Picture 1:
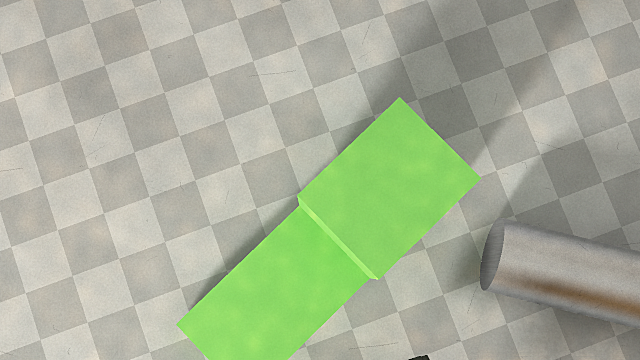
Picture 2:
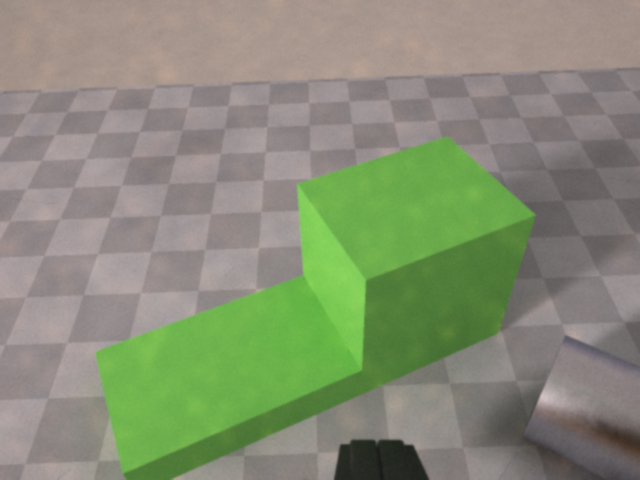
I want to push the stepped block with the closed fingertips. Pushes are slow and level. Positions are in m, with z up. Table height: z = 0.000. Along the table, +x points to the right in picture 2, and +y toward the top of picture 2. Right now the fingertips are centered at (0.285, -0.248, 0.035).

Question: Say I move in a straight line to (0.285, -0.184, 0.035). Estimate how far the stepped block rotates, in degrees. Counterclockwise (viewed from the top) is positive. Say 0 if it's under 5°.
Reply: 0

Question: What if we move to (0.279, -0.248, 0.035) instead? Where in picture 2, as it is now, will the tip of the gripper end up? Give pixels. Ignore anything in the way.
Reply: (354, 470)

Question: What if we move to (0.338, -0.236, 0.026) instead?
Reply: (551, 442)

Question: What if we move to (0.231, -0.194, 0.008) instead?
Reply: (218, 360)

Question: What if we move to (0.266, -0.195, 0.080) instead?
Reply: (301, 219)

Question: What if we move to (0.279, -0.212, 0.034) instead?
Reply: (350, 362)
